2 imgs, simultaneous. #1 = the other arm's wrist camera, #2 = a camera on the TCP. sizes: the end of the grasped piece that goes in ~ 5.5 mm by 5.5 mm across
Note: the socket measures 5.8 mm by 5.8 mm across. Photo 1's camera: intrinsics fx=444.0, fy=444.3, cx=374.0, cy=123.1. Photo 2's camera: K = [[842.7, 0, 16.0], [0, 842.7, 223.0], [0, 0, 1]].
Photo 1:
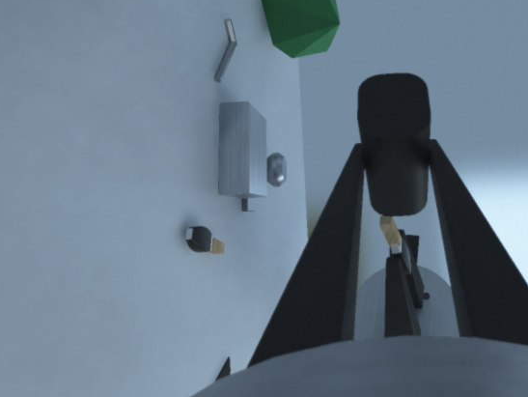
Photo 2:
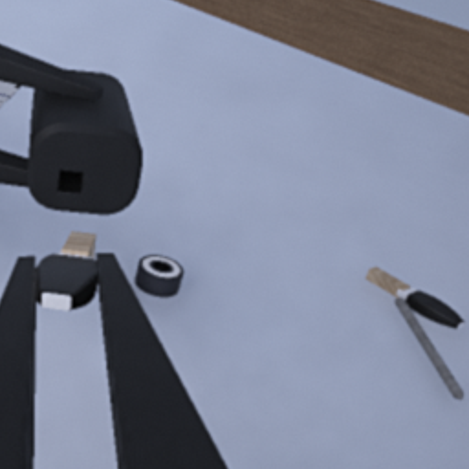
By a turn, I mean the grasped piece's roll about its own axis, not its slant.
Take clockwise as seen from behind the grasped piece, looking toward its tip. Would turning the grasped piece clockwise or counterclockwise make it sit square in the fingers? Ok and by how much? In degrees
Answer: Counterclockwise, 8°
